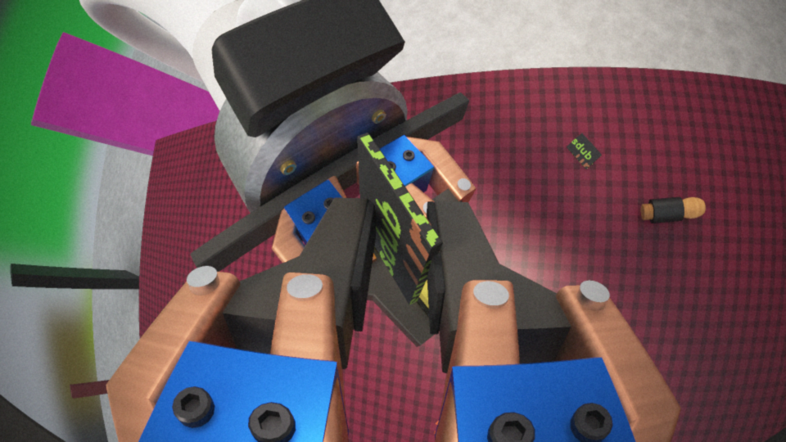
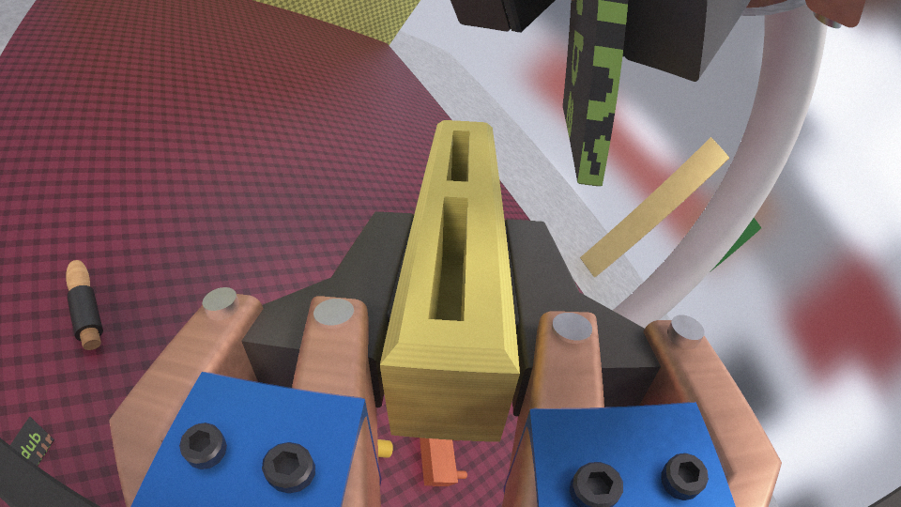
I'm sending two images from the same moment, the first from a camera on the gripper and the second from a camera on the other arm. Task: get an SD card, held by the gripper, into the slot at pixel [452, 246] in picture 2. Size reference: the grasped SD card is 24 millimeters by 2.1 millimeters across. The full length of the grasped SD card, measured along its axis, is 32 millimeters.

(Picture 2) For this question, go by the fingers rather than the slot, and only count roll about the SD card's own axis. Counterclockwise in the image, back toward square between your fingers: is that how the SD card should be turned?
No
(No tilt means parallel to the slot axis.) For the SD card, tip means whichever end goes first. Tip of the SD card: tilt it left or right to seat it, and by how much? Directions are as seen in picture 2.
Left by 2°
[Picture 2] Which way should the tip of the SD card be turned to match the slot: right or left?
Left
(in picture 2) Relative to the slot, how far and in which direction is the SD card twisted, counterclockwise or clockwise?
It's twisted 9° clockwise.
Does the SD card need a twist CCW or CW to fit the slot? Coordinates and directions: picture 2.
It needs a 9° twist CCW.
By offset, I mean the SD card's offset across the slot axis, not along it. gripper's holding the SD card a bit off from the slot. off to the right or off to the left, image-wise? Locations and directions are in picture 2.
to the right
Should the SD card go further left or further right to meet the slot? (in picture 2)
left
